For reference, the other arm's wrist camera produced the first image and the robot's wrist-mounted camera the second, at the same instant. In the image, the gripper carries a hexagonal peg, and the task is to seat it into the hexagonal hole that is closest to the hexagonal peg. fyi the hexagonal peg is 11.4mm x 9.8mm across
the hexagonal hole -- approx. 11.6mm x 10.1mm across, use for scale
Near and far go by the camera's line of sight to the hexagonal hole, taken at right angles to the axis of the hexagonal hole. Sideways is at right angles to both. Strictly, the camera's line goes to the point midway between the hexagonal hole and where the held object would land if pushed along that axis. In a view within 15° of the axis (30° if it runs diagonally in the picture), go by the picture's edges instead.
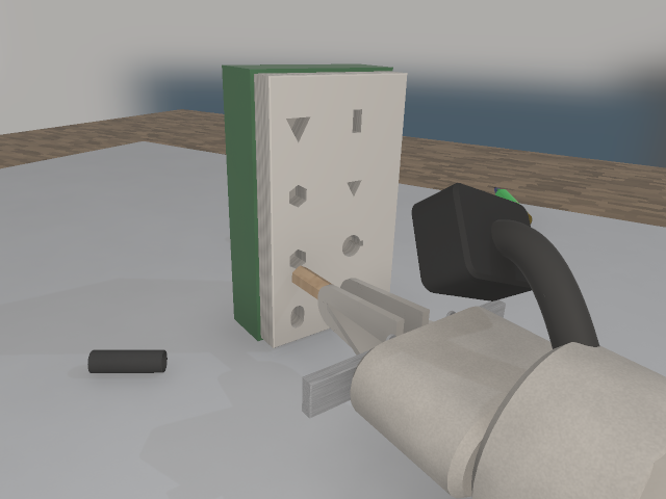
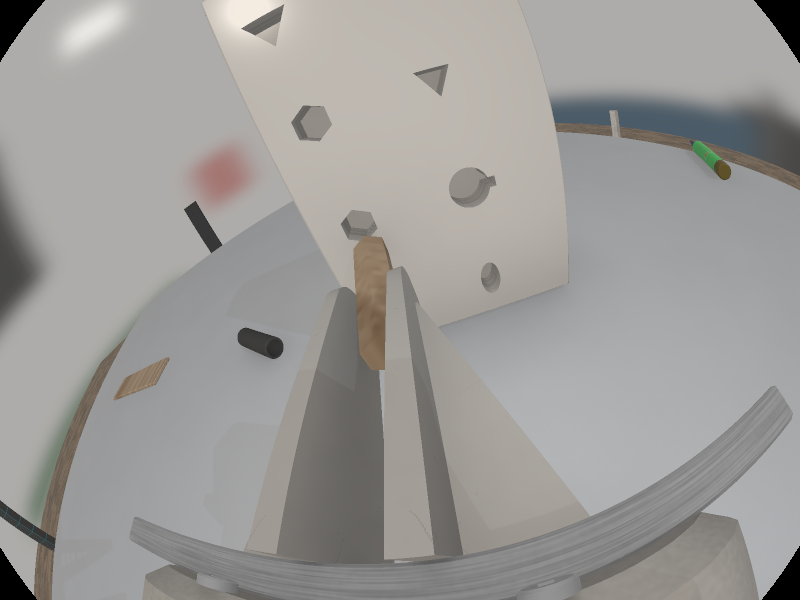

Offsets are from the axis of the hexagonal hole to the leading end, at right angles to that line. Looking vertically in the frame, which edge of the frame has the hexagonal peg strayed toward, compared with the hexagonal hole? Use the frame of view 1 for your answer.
The bottom edge
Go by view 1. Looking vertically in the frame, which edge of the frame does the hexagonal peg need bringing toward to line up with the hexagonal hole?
The top edge
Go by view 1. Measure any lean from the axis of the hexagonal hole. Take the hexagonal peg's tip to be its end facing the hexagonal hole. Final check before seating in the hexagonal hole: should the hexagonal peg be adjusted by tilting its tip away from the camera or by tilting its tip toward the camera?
It should be adjusted by tilting its tip 6° away from the camera.
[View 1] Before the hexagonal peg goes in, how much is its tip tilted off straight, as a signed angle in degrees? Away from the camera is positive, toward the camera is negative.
-6°
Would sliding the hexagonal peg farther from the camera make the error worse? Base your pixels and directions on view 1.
Yes
